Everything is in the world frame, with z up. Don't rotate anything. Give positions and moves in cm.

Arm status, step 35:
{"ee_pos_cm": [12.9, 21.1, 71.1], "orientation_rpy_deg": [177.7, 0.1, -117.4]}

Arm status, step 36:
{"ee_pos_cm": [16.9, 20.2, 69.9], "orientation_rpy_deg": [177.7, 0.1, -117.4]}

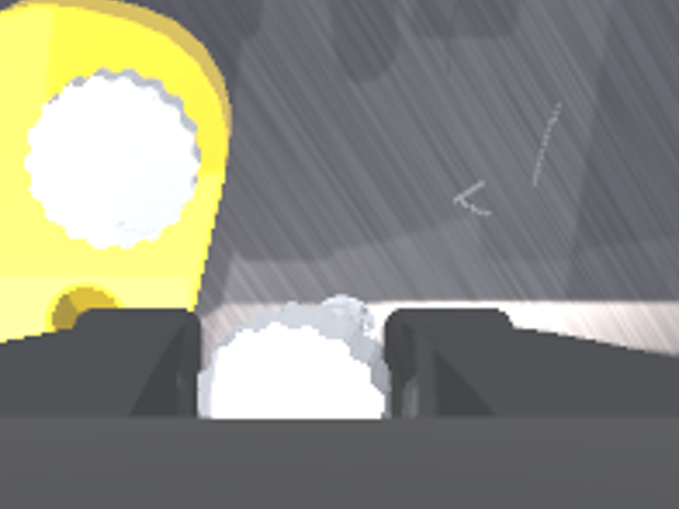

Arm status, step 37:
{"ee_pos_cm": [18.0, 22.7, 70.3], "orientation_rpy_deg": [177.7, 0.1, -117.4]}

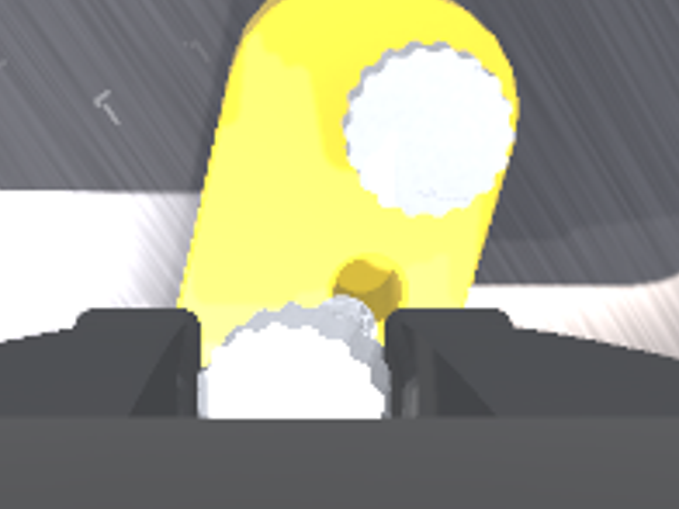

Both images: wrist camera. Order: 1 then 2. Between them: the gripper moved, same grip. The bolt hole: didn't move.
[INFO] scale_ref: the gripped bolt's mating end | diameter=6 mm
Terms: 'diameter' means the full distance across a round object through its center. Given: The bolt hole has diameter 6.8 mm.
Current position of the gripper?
[18.0, 22.7, 70.3]
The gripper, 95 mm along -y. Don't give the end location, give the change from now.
[0.0, -9.5, 0.0]
